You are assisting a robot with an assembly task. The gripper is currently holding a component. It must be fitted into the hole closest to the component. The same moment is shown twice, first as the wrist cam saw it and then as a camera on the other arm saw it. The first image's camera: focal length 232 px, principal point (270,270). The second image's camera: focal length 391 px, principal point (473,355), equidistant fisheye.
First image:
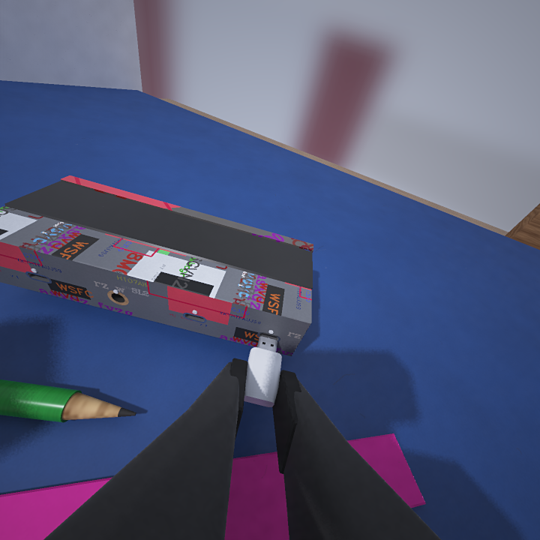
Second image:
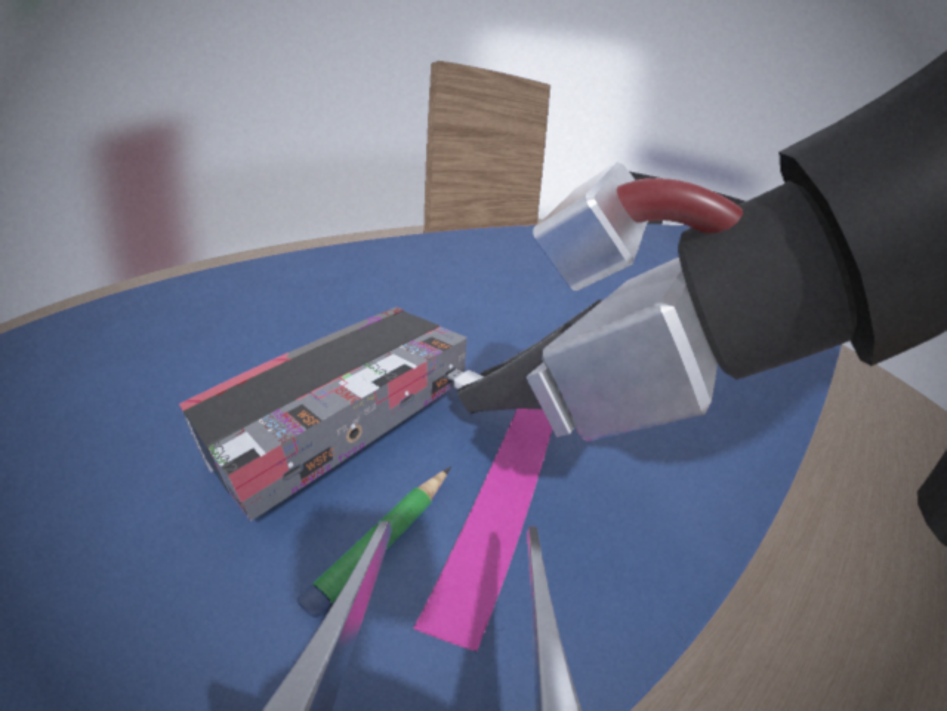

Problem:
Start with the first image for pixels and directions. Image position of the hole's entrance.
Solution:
(268,337)
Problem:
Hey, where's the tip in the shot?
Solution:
(268,339)
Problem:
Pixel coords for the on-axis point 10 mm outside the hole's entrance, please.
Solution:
(265,357)
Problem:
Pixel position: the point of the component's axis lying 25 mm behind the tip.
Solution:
(258,398)
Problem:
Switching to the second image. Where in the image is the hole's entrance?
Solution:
(450,373)
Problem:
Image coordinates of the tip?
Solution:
(451,373)
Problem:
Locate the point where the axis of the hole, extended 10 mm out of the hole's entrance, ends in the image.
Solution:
(464,379)
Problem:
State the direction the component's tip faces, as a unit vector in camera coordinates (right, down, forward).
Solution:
[-0.80, -0.35, 0.49]
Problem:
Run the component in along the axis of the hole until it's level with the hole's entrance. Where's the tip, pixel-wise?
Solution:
(450,372)
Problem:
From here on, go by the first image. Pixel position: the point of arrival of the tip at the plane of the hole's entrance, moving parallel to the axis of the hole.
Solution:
(268,336)
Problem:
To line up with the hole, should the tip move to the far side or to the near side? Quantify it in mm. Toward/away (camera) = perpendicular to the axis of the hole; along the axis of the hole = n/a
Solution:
Far side, 0.1 mm
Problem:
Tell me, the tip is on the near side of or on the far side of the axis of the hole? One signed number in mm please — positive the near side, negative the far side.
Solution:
0.1
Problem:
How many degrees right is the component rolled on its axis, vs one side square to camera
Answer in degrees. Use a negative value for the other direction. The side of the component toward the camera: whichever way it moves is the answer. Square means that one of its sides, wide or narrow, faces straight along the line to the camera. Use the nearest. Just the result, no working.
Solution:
8
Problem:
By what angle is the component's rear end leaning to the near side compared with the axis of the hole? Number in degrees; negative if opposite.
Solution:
0
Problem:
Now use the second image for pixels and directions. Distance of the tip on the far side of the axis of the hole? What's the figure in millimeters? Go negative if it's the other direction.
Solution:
0.0
